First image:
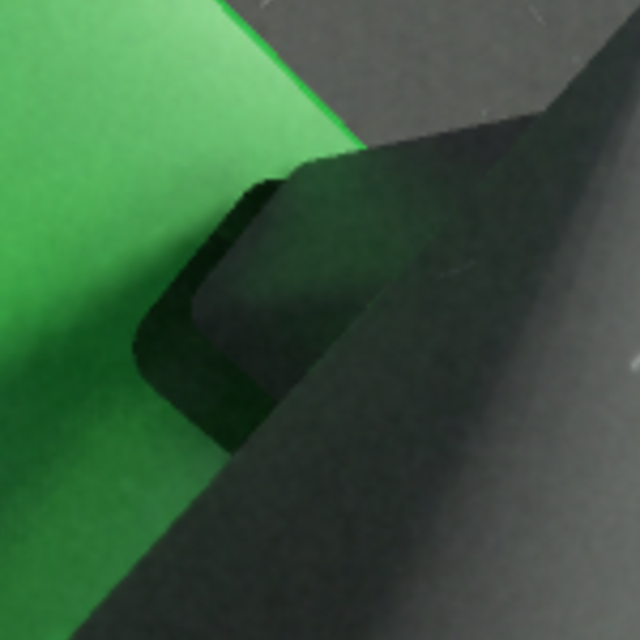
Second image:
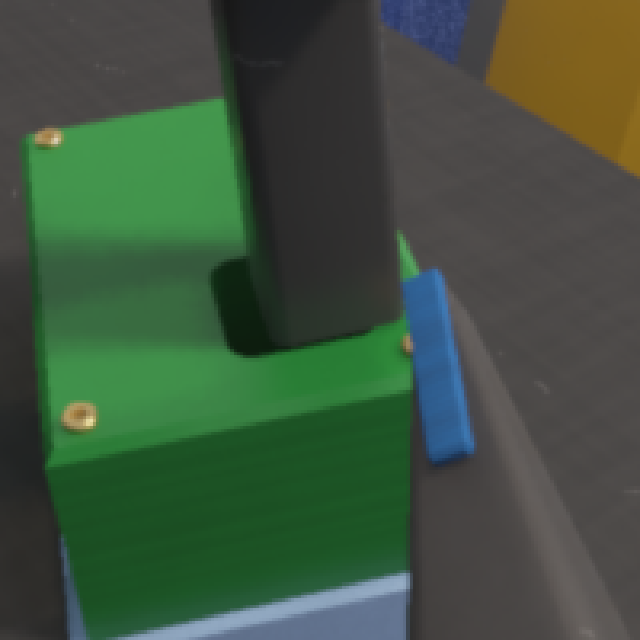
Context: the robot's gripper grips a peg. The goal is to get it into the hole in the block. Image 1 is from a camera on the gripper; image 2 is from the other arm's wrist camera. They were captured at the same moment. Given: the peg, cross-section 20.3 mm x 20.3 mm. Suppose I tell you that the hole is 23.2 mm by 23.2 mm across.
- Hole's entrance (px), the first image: (285, 336)
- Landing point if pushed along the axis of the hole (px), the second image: (325, 292)
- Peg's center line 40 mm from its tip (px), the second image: (298, 63)
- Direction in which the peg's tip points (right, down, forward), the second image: [0.13, 0.87, 0.48]
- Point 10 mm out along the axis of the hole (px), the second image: (286, 243)
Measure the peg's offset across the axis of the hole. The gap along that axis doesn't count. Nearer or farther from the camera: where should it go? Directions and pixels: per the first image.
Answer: nearer
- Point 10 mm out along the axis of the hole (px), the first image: (345, 331)
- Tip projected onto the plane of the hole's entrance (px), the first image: (322, 300)
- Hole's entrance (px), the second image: (292, 296)
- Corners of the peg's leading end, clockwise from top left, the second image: (246, 264), (372, 237), (409, 319), (273, 350)
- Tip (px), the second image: (325, 290)
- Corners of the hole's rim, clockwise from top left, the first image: (271, 159), (435, 321), (300, 515), (112, 354)
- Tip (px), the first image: (324, 300)
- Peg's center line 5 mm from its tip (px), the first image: (353, 297)
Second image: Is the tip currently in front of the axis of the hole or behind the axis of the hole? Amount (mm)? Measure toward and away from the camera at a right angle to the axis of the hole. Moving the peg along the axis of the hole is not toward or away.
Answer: Behind, 0.1 mm
